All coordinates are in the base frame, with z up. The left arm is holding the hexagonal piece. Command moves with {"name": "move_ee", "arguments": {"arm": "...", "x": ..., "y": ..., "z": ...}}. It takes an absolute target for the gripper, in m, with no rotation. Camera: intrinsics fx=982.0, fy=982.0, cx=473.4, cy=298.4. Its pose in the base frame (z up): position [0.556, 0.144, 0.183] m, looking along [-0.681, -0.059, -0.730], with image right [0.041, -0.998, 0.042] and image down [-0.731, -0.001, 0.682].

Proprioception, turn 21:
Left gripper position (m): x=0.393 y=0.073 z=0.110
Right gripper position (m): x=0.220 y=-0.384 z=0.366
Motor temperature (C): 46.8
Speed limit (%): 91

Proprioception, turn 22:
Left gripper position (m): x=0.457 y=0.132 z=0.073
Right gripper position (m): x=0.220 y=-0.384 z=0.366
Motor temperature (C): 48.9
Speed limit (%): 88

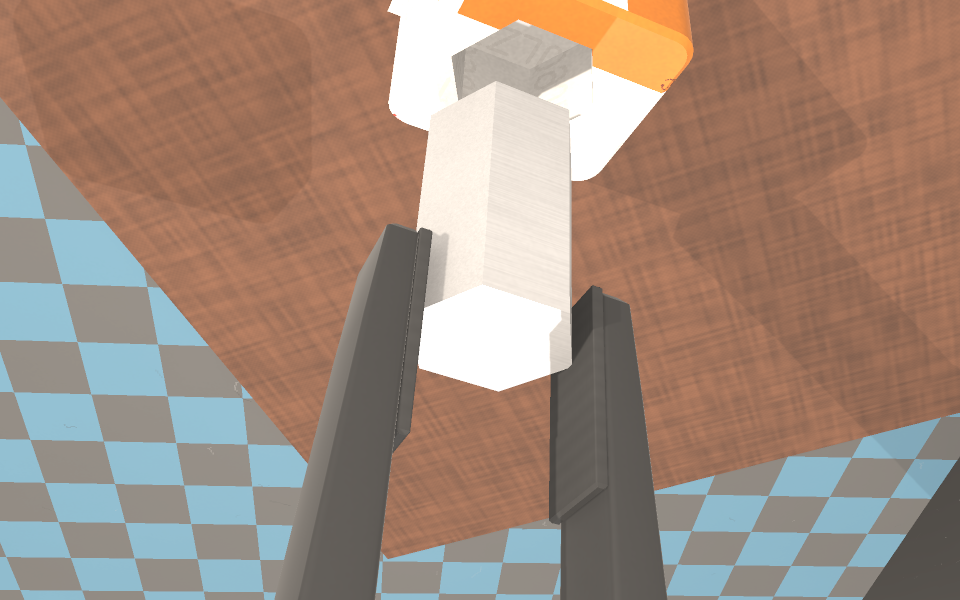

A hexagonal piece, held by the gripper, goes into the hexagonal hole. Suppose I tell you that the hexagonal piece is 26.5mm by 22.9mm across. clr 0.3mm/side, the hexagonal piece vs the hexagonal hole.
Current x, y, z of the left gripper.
x=0.457 y=0.132 z=0.073

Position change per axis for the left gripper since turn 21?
x=0.064 y=0.059 z=-0.037

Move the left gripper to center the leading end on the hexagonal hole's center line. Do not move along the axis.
{"name": "move_ee", "arguments": {"arm": "left", "x": 0.462, "y": 0.129, "z": 0.074}}
